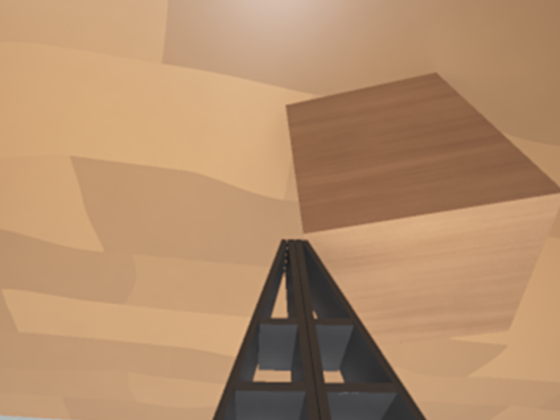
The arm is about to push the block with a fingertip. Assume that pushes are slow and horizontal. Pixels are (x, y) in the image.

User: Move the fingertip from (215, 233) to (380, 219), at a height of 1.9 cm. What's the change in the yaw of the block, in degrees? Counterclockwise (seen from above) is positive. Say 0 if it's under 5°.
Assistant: 47
